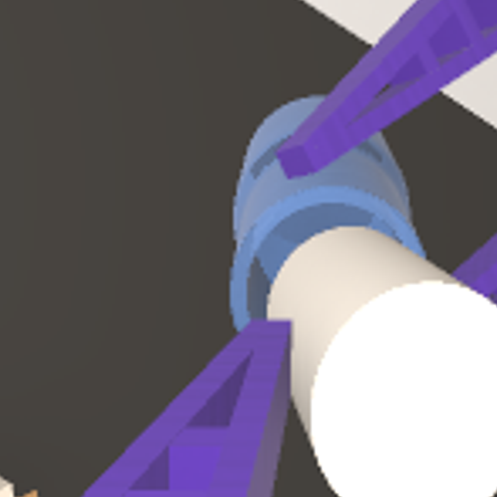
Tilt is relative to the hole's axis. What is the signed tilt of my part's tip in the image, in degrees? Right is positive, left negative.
-10°
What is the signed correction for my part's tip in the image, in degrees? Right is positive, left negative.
10°
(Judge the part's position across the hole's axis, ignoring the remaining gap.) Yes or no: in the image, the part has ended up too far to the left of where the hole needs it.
No
